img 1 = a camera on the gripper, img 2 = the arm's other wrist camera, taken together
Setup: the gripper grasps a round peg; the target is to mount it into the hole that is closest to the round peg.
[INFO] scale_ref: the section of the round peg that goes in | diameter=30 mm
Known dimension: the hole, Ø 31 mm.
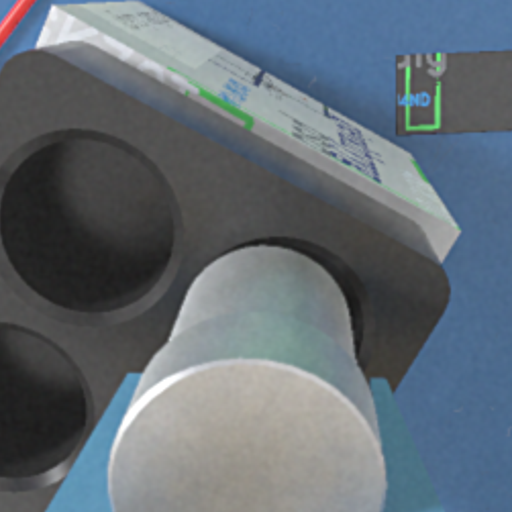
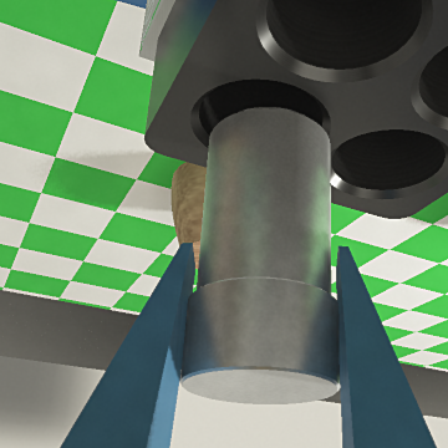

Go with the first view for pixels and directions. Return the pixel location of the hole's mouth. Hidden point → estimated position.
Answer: (279, 331)
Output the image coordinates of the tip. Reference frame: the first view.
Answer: (265, 326)
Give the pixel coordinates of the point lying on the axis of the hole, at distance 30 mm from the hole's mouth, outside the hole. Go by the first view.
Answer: (274, 394)
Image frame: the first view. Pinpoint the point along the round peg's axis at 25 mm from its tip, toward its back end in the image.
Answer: (259, 377)
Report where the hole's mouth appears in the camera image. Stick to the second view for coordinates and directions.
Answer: (260, 126)
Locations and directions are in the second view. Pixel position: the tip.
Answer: (270, 139)
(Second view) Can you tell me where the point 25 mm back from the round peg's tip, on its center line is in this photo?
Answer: (266, 229)
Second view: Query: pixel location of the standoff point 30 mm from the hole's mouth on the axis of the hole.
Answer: (255, 234)
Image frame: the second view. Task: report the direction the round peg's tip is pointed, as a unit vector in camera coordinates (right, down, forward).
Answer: [0.02, -0.91, 0.41]
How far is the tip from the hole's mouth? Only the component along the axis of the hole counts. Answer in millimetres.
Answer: 3 mm
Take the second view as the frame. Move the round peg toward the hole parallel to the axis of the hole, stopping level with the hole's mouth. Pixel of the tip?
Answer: (270, 130)
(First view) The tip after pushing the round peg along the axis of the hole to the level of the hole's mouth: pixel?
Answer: (266, 321)
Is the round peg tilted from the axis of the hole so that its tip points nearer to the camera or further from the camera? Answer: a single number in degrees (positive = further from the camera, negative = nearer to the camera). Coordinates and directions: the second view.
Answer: 0
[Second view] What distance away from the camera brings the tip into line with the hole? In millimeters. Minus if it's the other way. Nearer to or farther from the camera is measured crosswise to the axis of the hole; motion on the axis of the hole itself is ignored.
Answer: -2
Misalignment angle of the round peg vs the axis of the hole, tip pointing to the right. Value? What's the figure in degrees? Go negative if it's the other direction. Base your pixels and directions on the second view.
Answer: 0
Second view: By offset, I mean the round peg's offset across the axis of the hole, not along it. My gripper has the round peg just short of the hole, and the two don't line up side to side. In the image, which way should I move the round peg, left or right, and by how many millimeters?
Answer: Left, 2 mm
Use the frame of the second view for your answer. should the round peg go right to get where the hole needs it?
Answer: no
